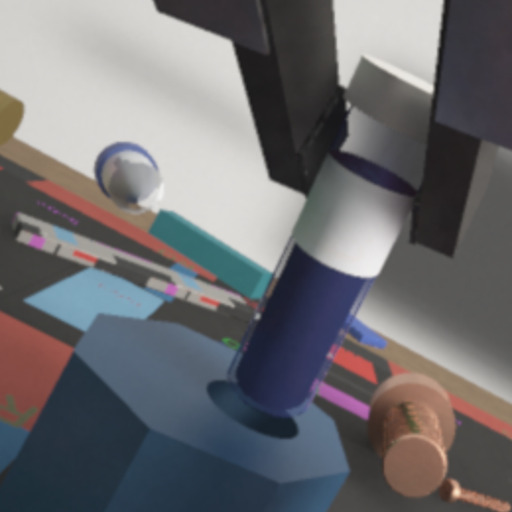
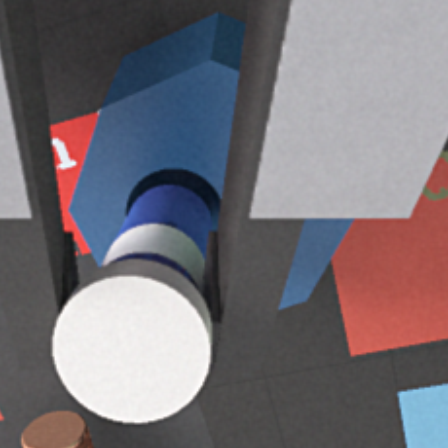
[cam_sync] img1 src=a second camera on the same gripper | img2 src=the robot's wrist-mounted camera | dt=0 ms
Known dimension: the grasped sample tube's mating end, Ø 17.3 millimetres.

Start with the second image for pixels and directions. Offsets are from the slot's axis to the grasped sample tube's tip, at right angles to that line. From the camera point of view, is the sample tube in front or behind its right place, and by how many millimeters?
Behind, 1 mm
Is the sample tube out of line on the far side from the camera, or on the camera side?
On the far side from the camera, 1 mm.
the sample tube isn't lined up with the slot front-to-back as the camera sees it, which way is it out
back, away from the camera
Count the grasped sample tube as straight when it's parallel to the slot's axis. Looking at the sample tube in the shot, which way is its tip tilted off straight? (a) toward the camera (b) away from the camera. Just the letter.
b
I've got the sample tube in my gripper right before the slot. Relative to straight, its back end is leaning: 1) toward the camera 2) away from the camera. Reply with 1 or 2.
1
